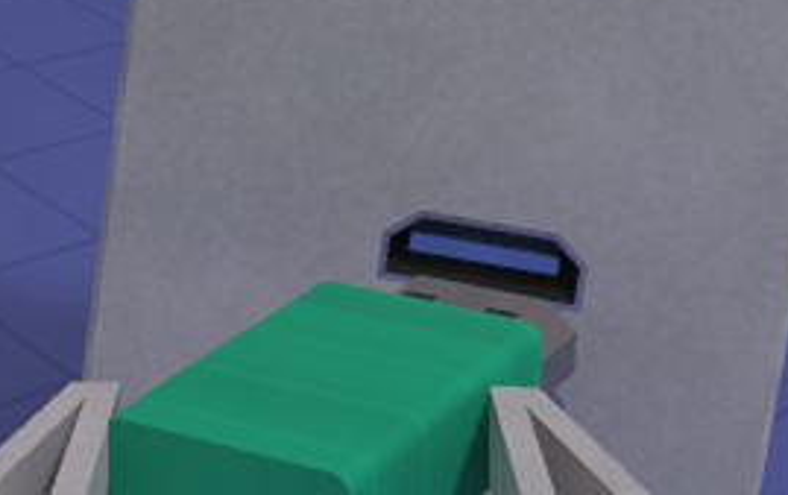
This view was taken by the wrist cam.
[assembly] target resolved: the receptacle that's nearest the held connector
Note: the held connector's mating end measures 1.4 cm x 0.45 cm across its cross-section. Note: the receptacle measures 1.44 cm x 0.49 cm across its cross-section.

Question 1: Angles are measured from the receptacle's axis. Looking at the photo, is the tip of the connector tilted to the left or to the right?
To the right.

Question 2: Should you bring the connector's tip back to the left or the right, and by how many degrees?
The left, 23.2°

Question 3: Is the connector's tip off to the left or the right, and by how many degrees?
The right, 23.2°

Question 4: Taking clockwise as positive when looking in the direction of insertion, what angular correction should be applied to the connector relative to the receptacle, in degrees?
8.7°

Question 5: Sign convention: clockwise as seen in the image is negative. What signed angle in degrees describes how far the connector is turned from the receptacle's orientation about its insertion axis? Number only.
8.7

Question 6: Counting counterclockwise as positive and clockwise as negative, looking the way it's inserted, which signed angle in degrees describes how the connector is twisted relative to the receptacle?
8.7°

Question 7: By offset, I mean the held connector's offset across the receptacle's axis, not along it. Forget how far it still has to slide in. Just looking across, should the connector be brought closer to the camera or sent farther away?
farther away

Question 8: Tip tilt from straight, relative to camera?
5.9° away from the camera.

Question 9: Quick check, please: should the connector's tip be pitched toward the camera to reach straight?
Yes
